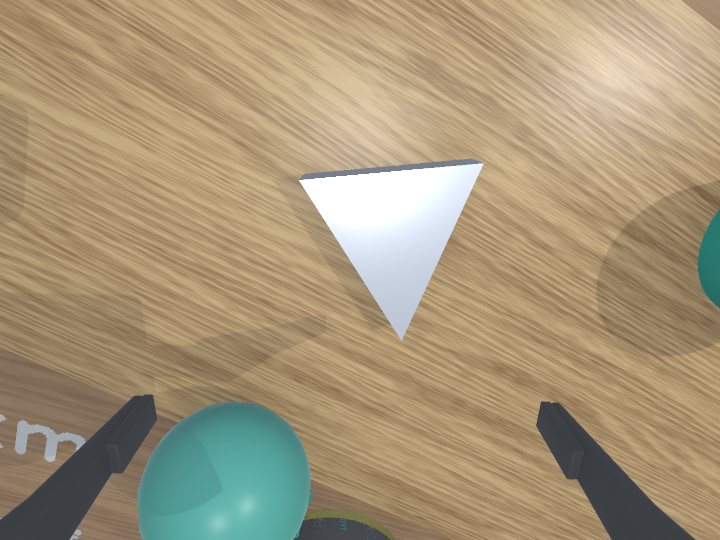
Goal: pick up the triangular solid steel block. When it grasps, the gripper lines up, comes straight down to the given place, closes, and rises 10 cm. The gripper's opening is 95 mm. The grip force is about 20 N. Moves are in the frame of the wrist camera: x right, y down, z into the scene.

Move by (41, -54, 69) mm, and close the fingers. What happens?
A finger hits the triangular solid steel block on the way in.

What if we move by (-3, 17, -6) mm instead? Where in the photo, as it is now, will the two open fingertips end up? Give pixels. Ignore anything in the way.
(129, 488) and (535, 493)

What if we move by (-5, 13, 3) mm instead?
(140, 454) and (512, 459)

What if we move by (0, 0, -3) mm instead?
(151, 410) and (542, 416)

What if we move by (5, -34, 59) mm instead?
(241, 269) and (486, 274)

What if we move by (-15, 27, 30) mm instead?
(155, 462) and (453, 466)

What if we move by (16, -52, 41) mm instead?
(258, 217) and (532, 224)

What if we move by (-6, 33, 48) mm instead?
(202, 454) and (465, 458)
